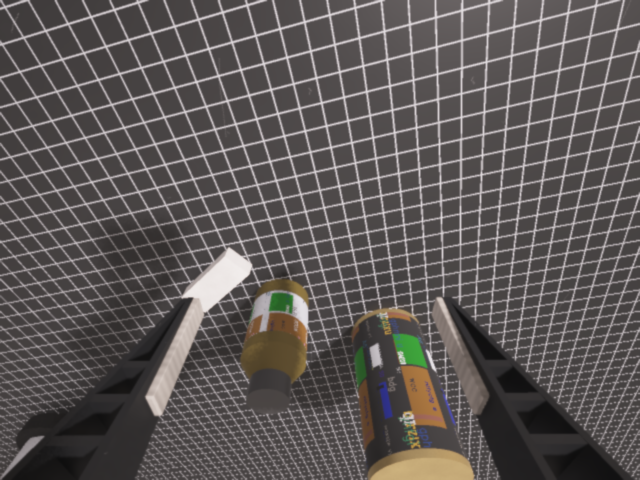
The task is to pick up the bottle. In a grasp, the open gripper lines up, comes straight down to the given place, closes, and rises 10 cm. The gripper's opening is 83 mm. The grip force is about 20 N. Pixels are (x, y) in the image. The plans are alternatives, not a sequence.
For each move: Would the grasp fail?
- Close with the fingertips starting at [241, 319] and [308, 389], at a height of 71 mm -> Yes
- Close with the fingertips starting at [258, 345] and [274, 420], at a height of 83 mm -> No
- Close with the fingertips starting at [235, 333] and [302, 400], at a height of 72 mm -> No
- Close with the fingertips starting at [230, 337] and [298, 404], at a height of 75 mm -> No
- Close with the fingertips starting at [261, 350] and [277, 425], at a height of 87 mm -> No
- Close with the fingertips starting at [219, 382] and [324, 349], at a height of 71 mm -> No
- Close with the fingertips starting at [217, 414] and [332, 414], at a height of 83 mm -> Yes
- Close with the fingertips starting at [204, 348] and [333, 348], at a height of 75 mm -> Yes
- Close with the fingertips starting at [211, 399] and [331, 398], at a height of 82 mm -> Yes
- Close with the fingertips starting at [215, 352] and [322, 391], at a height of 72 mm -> No
